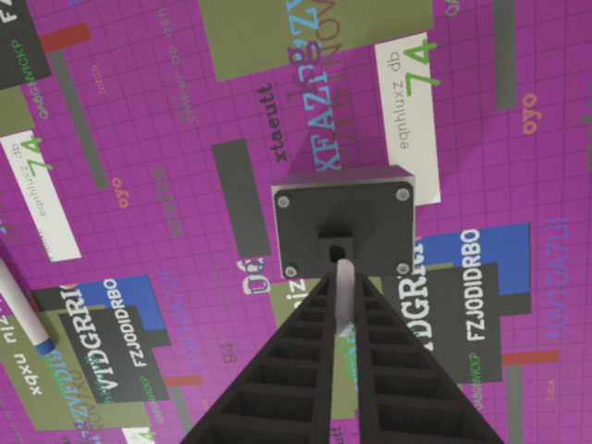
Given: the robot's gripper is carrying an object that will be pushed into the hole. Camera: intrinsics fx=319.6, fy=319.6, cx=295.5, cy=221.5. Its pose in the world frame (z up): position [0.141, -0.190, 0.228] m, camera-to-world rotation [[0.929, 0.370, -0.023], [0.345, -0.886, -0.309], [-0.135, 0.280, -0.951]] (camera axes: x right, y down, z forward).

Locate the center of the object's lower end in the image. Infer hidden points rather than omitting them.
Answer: (343, 267)
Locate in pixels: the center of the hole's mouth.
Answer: (336, 254)
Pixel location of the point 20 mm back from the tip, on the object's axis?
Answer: (343, 294)
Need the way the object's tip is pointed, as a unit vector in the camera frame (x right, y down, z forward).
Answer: [0.15, -0.39, 0.91]
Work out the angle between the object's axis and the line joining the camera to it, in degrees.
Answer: 30.7
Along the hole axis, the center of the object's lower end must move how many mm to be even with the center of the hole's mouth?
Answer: 25.0 mm
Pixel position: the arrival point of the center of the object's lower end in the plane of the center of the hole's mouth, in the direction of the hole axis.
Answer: (343, 246)
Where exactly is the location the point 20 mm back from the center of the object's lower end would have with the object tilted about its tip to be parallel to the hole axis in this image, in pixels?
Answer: (344, 289)
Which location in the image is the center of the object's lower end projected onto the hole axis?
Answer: (335, 275)
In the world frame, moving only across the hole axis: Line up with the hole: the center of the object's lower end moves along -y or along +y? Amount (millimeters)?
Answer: 5.3 mm -y
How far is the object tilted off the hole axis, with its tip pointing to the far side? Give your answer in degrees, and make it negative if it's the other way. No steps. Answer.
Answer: -6.5
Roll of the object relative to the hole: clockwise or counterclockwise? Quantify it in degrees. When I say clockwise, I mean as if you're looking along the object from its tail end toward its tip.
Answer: 3.3° clockwise
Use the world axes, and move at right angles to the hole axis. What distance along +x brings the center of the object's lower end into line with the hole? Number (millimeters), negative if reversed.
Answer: -1.8
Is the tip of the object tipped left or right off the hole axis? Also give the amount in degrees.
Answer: 1.0° right
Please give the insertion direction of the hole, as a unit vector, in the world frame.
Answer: [0.00, 0.00, -1.00]
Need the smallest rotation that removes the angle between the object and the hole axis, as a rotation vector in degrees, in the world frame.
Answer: [-6, -2, 0]
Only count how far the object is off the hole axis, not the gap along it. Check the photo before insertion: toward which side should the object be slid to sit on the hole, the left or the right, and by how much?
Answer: The left, 3.7 mm
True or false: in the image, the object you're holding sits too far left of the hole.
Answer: False
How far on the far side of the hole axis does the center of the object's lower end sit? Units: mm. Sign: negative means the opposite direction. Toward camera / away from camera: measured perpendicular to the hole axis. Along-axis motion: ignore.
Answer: -4.2
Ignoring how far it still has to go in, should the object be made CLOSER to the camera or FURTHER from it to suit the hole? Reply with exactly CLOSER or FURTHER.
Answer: FURTHER
